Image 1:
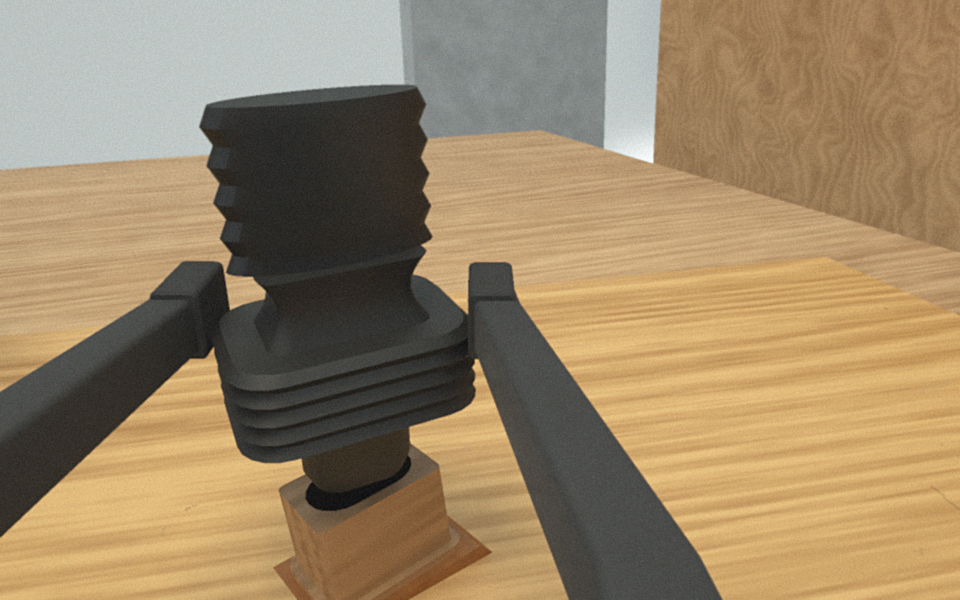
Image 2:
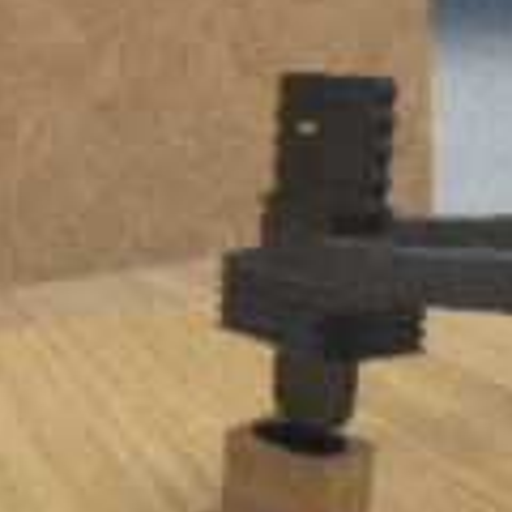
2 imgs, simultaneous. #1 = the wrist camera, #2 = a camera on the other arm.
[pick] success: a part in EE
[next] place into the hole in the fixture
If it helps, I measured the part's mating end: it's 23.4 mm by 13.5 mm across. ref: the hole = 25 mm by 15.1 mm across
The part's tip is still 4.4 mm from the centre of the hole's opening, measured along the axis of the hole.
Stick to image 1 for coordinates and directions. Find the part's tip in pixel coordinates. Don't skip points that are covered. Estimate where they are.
(359, 469)

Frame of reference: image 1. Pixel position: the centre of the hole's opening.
(359, 477)

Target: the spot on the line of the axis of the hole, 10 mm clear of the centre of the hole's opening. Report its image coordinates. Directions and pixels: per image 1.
(351, 440)

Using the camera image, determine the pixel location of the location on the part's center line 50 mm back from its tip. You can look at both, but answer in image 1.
(335, 256)

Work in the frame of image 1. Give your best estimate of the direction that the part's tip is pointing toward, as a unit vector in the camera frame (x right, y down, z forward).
[0.01, 0.90, 0.43]

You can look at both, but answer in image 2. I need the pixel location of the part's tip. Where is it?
(312, 418)

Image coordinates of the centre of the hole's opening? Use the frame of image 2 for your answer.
(299, 437)

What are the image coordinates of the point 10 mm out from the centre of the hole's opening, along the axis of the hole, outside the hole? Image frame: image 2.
(301, 398)

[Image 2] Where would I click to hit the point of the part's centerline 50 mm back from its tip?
(326, 205)

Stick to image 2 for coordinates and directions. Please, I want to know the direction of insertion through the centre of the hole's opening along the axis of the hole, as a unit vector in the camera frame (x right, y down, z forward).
[-0.03, 0.93, 0.36]

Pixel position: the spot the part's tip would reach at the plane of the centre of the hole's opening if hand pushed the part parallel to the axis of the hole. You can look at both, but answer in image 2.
(311, 435)

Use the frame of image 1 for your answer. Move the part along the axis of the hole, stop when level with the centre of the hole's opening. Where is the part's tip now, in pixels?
(362, 485)

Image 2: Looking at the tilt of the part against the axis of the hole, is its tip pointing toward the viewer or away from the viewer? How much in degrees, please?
toward, 5.6°

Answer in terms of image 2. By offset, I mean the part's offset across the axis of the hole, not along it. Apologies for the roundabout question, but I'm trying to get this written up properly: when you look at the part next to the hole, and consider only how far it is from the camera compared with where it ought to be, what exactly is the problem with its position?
It's too far from the camera

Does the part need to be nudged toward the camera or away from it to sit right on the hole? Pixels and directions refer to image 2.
Toward it

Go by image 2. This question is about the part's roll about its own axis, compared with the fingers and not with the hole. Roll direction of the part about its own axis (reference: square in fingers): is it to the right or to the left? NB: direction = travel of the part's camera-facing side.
right

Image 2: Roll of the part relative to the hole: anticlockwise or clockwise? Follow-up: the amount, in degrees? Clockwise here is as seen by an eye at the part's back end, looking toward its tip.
clockwise, 12.6°

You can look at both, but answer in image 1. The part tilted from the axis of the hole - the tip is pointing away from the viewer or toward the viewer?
away

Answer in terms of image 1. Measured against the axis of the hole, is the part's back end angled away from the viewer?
no

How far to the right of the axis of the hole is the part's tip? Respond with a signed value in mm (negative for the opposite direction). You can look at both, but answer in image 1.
0.3
